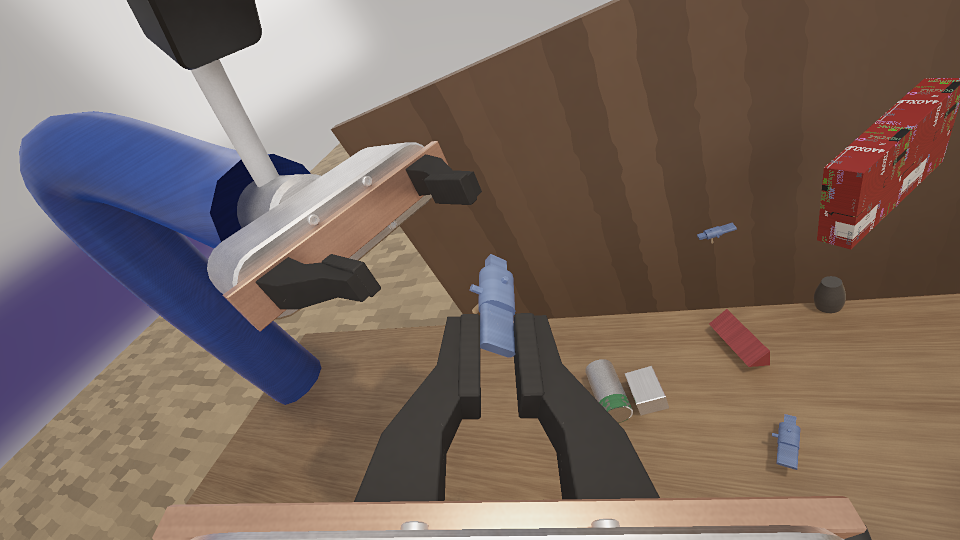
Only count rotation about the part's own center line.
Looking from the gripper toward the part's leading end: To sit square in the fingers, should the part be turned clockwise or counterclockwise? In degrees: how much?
Counterclockwise, 31°
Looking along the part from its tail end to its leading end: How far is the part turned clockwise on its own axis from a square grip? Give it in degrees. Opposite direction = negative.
+31
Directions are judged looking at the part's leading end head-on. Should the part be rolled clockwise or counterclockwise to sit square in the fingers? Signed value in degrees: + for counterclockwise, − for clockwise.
-31
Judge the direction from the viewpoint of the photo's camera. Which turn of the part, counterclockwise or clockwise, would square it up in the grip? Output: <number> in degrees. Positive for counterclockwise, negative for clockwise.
+31
